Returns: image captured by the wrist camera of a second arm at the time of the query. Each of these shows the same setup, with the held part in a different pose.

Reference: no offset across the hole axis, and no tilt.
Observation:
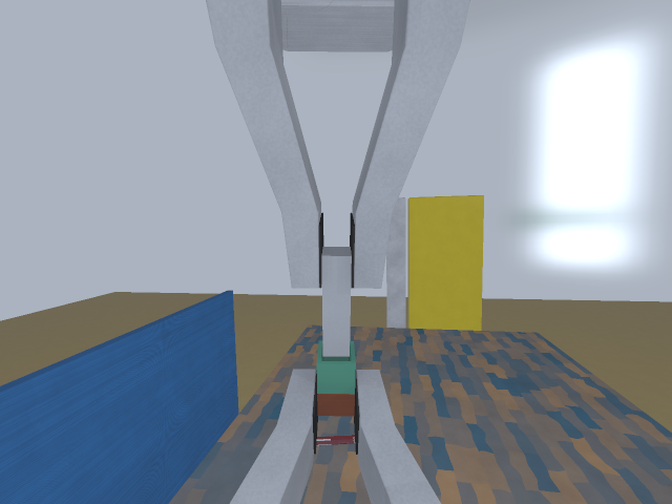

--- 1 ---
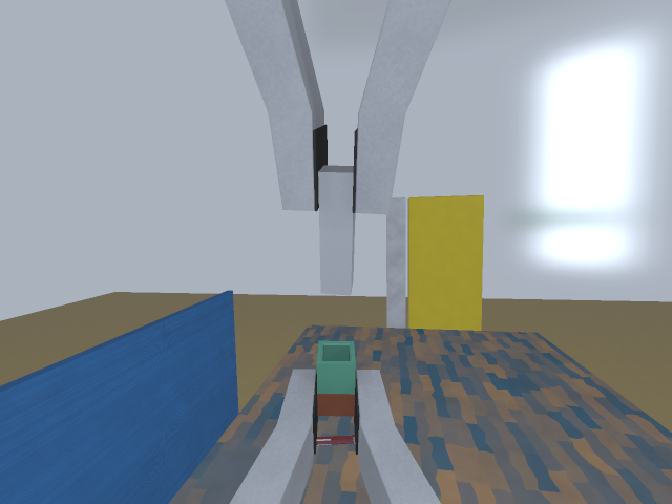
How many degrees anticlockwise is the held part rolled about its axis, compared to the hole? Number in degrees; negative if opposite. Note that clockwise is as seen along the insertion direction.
-7
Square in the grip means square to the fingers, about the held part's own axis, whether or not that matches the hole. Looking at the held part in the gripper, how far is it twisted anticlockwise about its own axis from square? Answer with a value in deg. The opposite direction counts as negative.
0
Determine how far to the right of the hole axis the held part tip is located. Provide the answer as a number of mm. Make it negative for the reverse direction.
0
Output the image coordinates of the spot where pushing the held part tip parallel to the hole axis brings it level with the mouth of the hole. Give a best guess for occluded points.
[337, 361]
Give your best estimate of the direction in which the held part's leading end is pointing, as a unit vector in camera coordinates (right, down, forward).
[0.00, 0.90, 0.43]

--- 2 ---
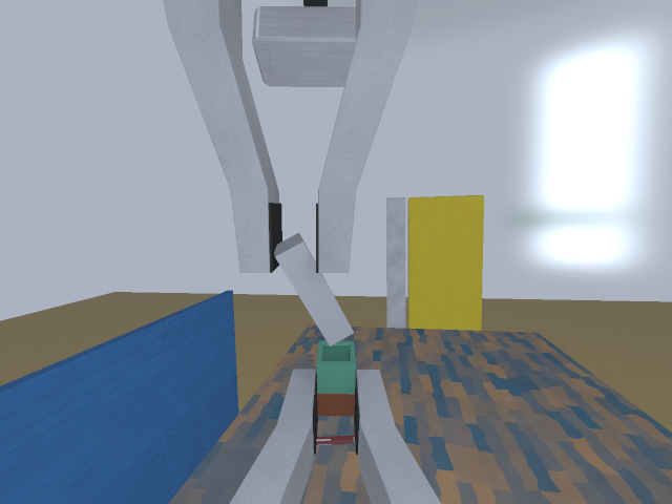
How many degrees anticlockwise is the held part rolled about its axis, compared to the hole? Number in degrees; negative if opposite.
14
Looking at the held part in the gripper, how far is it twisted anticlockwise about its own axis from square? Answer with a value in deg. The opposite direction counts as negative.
16
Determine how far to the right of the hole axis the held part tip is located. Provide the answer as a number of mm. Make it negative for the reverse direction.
1
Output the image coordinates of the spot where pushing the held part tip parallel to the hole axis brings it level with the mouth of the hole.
[338, 355]
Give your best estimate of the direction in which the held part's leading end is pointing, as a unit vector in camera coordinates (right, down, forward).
[0.42, 0.81, 0.41]

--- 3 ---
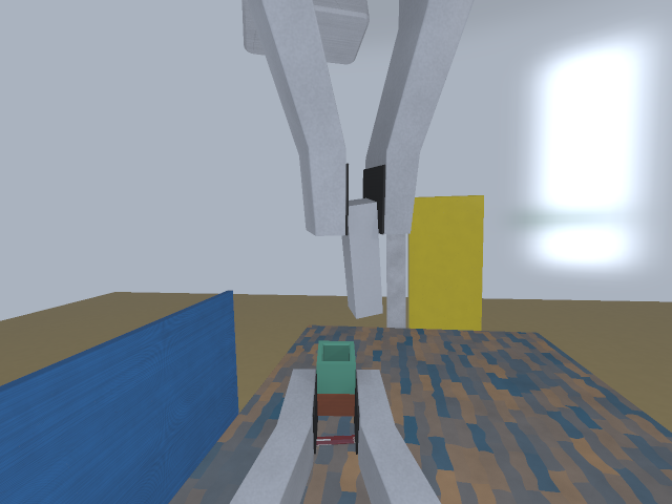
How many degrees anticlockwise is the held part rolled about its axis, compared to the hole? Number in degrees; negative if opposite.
14
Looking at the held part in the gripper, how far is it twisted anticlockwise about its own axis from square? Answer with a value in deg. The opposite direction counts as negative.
0
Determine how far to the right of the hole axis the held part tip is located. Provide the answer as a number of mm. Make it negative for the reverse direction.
10
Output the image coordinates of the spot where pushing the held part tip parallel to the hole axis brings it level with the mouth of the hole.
[363, 353]
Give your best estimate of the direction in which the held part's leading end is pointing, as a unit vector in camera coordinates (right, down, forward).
[0.10, 0.94, 0.32]

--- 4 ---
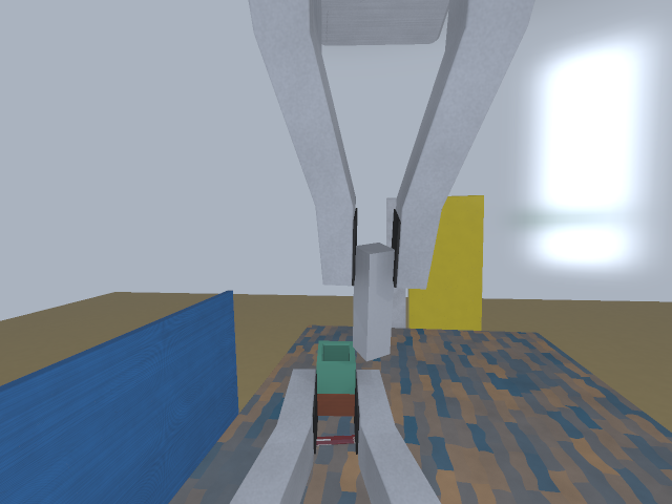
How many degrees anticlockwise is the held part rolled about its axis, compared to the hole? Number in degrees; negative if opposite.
26
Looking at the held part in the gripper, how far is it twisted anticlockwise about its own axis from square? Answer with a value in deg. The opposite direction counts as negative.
31
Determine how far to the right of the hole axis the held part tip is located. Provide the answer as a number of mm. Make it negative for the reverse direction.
13
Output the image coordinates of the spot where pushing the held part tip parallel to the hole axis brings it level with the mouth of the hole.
[370, 359]
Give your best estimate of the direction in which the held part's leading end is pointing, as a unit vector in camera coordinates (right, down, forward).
[0.00, 0.95, 0.31]

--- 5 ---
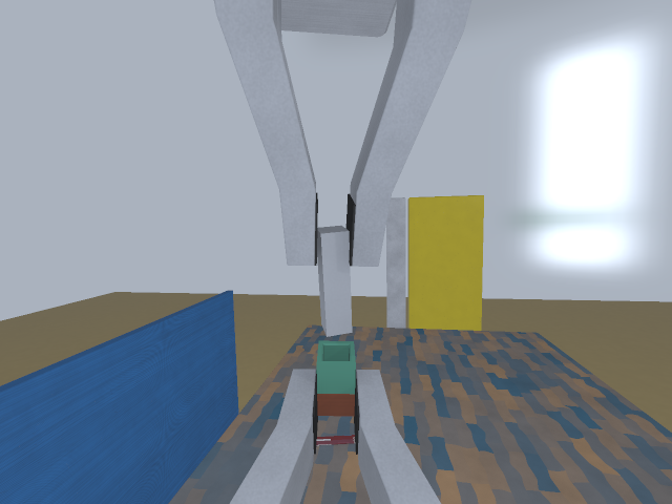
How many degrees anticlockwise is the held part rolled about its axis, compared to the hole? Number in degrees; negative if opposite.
14
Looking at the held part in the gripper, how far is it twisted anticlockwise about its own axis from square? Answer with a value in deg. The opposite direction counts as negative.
10
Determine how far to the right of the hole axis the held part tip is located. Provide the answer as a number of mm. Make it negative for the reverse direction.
0
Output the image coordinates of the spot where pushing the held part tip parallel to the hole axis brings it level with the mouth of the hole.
[336, 345]
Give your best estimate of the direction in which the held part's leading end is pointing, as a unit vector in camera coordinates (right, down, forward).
[0.04, 0.96, 0.29]

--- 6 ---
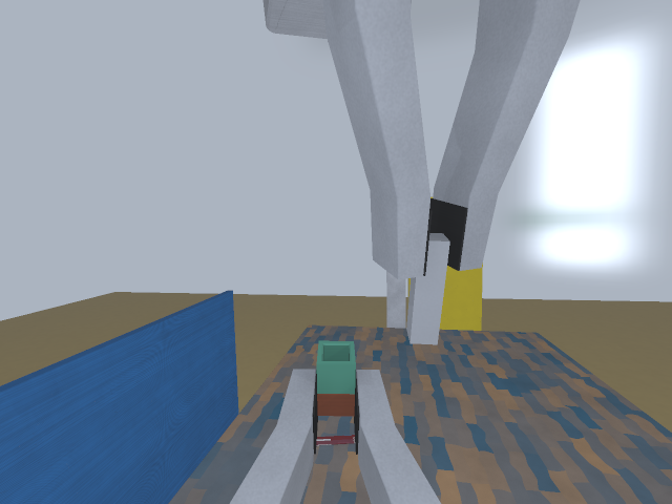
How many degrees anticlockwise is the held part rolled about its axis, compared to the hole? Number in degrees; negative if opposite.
-4
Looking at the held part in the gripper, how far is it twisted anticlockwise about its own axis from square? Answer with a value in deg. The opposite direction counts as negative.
-23
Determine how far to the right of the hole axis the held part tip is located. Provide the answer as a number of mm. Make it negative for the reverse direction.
31
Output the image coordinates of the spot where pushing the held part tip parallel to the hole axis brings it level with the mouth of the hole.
[419, 351]
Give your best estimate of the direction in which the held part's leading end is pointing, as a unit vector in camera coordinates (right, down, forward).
[0.00, 0.95, 0.32]
